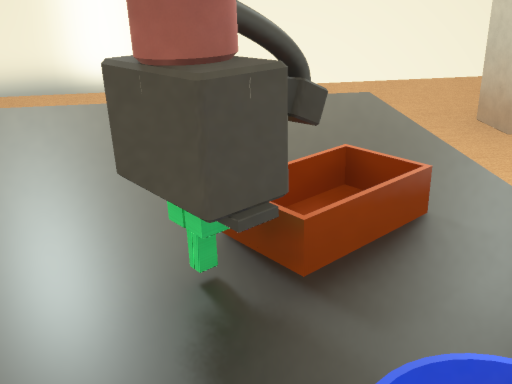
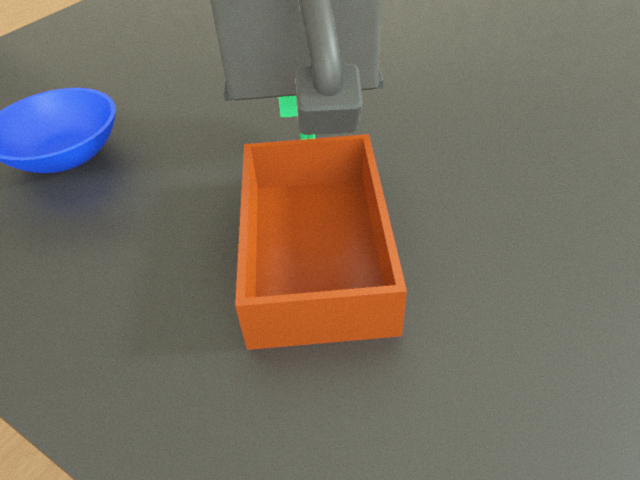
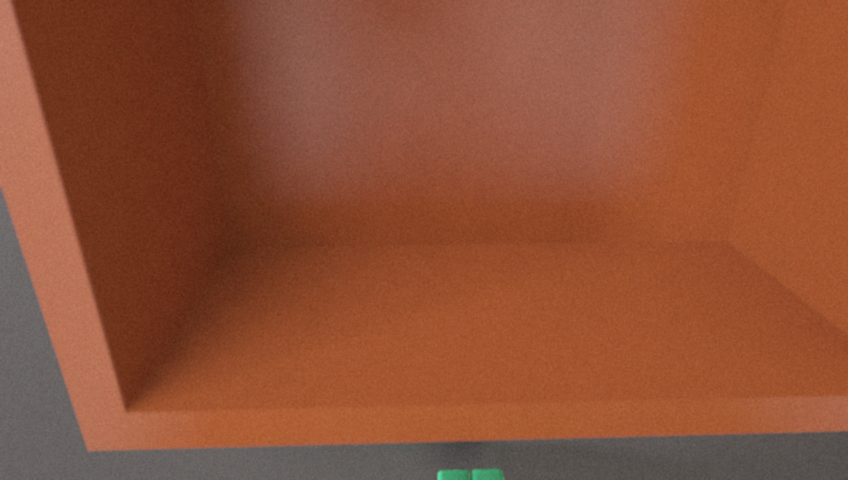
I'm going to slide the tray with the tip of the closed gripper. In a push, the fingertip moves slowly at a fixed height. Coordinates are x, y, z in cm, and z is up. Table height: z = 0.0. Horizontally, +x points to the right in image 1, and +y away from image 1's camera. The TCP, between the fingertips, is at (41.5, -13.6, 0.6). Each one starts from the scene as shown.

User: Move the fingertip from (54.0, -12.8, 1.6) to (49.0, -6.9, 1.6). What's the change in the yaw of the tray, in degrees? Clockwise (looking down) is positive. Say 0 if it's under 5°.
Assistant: 0

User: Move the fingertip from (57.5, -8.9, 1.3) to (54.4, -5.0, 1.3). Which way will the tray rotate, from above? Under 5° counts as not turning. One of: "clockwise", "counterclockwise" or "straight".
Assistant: counterclockwise

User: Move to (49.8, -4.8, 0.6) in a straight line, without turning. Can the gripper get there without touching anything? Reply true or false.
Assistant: false

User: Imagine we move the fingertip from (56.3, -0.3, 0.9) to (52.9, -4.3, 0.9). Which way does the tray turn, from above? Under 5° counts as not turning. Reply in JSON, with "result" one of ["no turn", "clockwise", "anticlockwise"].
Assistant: {"result": "no turn"}

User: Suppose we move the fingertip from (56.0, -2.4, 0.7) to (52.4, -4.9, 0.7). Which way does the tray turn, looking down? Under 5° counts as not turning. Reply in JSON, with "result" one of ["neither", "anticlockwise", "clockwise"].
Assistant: {"result": "neither"}

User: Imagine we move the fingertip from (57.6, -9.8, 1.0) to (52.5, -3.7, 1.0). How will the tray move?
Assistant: It slides, and turns counterclockwise by about 35° (seen from above).
